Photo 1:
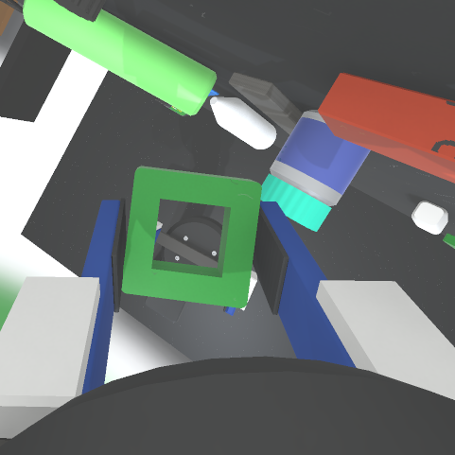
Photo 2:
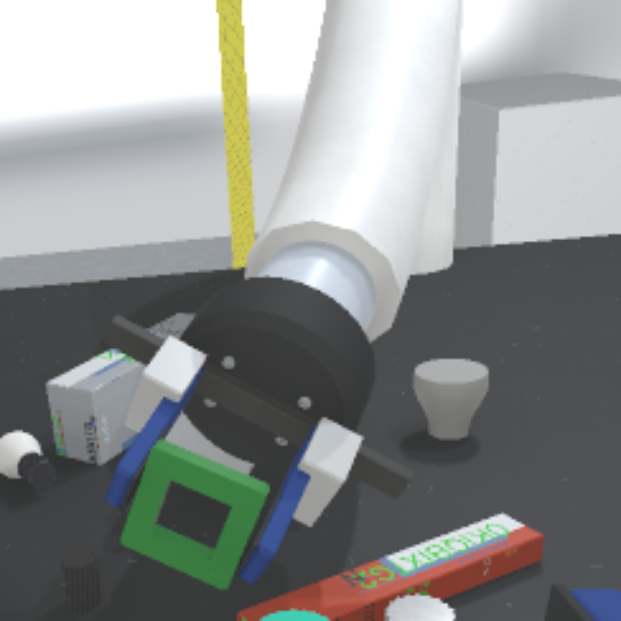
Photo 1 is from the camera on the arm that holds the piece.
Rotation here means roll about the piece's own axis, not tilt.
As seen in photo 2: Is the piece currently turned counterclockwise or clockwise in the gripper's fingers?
counterclockwise
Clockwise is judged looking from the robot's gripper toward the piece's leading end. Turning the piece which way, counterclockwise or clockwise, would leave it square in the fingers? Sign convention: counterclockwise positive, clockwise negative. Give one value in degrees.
+6.6
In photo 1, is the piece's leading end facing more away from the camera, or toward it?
away
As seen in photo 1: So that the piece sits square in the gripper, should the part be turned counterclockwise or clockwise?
counterclockwise
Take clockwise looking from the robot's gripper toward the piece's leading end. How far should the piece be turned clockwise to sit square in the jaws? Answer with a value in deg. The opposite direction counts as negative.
-6.6
